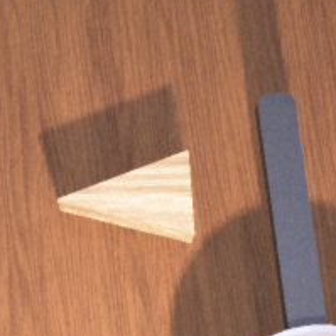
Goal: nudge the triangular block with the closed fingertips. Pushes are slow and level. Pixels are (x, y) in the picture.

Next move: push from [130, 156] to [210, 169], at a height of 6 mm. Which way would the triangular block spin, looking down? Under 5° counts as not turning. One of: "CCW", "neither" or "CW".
CW
